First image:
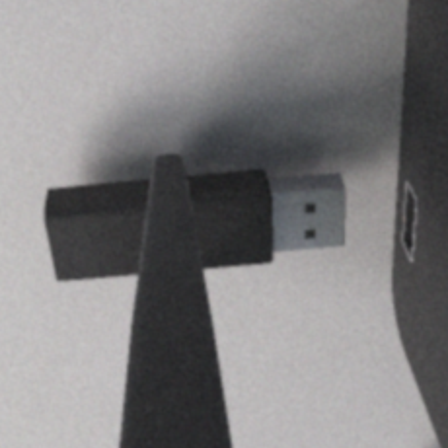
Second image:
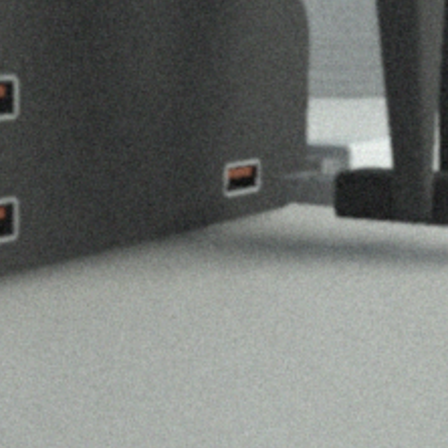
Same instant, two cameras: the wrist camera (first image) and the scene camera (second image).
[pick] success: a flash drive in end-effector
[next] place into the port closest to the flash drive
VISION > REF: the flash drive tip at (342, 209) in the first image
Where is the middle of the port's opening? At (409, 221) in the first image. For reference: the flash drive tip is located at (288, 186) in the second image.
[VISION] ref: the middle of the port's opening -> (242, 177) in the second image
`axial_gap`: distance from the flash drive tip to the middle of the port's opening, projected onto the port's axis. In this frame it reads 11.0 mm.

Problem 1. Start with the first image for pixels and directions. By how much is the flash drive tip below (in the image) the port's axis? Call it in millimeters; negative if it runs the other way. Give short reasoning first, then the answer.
Tip at (342, 209), port at (409, 221)
Gap along the axis ≈ 11.0 mm
Pushed straight in, it lands at (409, 203)
Its miss has a component of 18.1 px toward the top of the picture
Scale that way ≈ 6.22 px/mm
Offset = 18.1 / 6.22 = 2.9 mm
Answer: -2.9

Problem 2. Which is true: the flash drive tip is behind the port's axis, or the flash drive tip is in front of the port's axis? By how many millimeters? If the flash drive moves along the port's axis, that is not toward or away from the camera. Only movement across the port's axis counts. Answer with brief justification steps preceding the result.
The first image: tip at (342, 209), port at (409, 221)
The second image: tip at (288, 186), port at (242, 177)
Let g be the gap along the axis, d the offset away from the first image's camera, and s the offset downward in the first image
s ≈ -2.9 mm
In the first image it looks 10.2 mm out along the axis: 0.97 g + 0.26 d = 10.2
In the second image it looks 1.0 mm across the axis (down is positive): 0.69 d - 0.72 s = 1.0
Solving: g = 10.9 mm, d = -1.6 mm
Answer: 1.6 mm in front

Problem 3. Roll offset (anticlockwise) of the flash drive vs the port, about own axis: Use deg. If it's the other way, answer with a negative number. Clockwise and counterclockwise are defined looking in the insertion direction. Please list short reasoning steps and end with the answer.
Across its tip, its midline runs from (341, 238) to (343, 179)
Matched to the port, that would run from (341, 238) to (343, 179)
So it's rolled about 0°
Answer: 0

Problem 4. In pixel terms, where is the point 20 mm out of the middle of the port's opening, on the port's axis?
(288, 232)

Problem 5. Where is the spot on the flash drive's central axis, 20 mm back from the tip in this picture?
(221, 220)

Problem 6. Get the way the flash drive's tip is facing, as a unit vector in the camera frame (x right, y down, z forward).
[1.00, -0.09, -0.02]

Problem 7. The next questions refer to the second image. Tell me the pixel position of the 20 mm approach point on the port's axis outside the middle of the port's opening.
(341, 184)

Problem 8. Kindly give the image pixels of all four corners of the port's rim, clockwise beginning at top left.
(226, 167), (257, 162), (257, 187), (226, 193)

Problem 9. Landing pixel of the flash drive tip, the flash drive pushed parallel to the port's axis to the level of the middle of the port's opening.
(233, 182)

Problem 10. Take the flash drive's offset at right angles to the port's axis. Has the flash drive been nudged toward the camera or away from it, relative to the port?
Toward it

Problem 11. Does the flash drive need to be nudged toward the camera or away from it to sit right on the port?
Away from it
